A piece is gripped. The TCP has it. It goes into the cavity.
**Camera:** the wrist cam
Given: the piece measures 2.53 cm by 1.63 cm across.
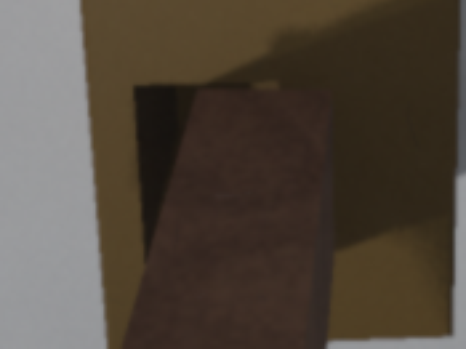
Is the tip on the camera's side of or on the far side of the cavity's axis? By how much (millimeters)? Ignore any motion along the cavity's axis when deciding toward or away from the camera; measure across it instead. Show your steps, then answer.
Tip at [268, 173], cavity at [210, 176]
Gap along the axis ≈ 0.5 mm
Pushed straight in, it lands at [268, 171]
Its miss has a component of 10.8 px towards the camera
Scale that way ≈ 6.81 px/mm
Offset = 10.8 / 6.81 = 1.6 mm
Answer: Camera's side, 1.6 mm

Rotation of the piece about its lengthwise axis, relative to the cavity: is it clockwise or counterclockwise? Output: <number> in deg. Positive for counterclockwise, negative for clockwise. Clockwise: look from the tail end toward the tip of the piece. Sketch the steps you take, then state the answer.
Across its tip, its midline runs from [207, 173] to [328, 173]
Matched to the cavity, that would run from [207, 173] to [328, 173]
So it's rolled about 0°
Answer: 0

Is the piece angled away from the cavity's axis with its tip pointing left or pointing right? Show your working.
Tip at [268, 173]
20 mm back along its center line: [246, 295]
If it were straight, that would be at [254, 294]
The difference has a component of 7.5 px left
At about 9.22 px/mm, that's 7.5 / 9.22 = 0.8 mm
Its tail end leans asin(0.8 / 20) = 2° that way, so its tip points right
Answer: Right

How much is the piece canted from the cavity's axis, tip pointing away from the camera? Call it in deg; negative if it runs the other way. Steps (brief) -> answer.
If it were straight, the piece would be seen about 38° from end-on
It's seen about 38° from end-on
Its tail end leans 38 - 38 = 0°
Answer: 0
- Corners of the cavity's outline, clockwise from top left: [132, 84], [278, 81], [283, 262], [144, 266]
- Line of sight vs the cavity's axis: 38°
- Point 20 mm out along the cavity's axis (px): [187, 297]
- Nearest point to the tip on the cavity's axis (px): [209, 178]
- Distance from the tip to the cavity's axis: 7.3 mm
